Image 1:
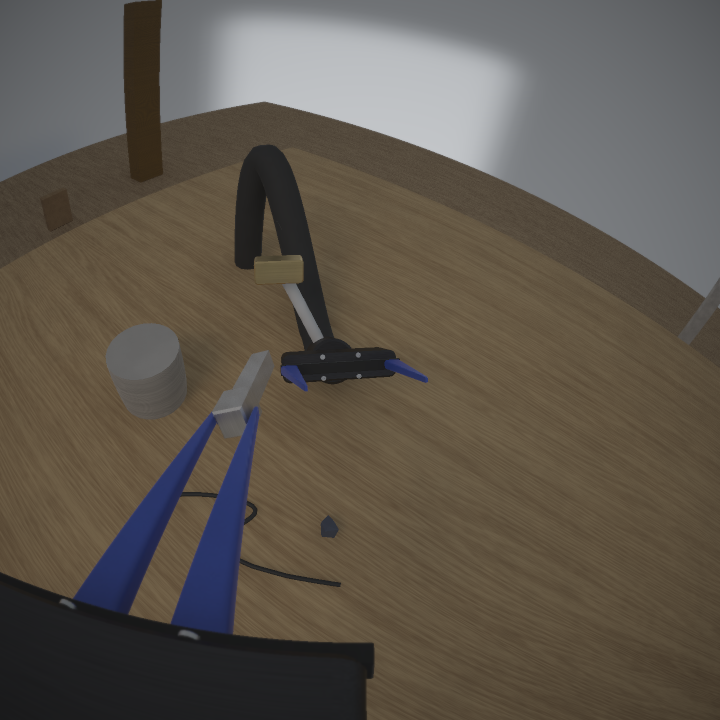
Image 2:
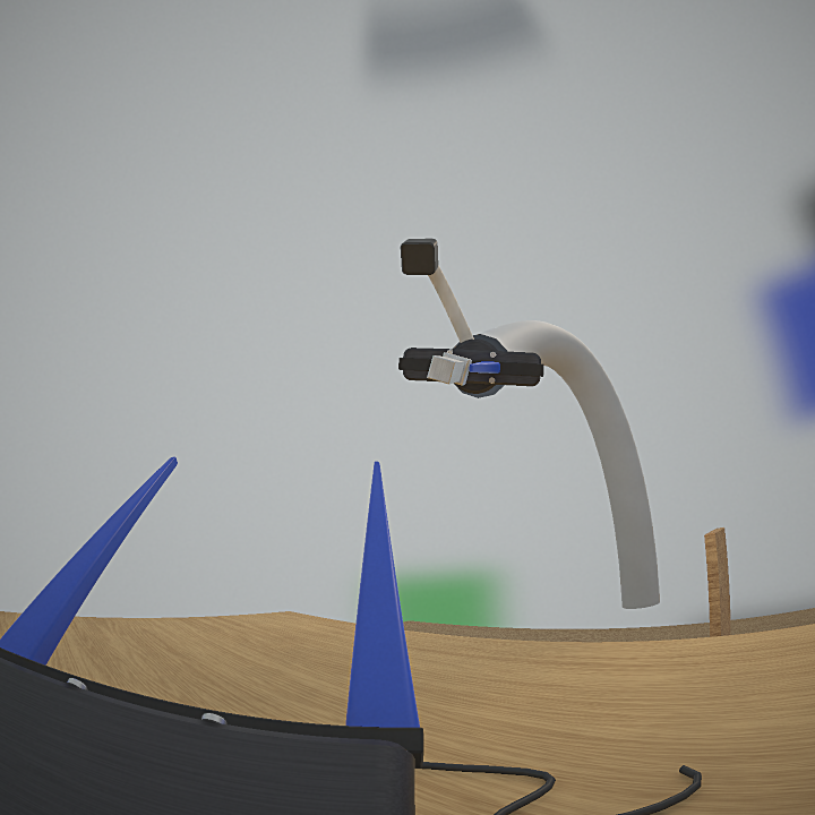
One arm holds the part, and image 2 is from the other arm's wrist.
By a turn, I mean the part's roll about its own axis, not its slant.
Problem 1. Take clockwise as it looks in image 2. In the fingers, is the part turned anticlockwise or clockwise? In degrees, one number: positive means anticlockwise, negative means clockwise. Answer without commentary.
-14
